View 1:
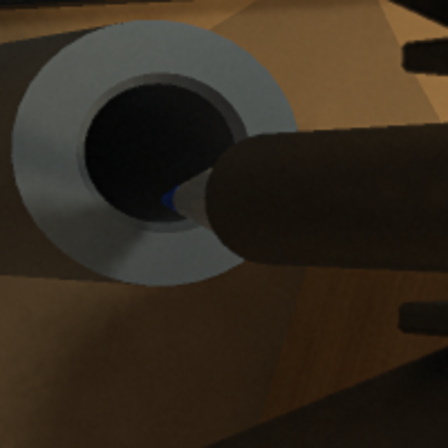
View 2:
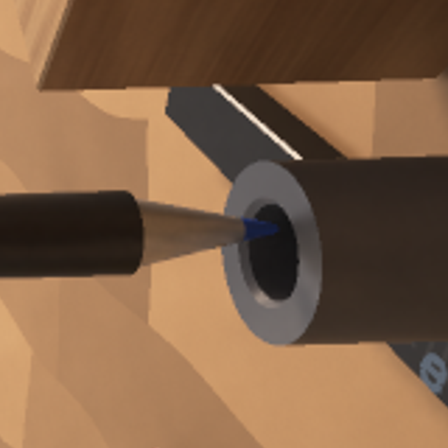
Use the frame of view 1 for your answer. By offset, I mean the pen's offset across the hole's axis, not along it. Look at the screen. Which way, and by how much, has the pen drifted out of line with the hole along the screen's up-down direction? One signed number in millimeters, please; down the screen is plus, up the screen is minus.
+4.2 mm
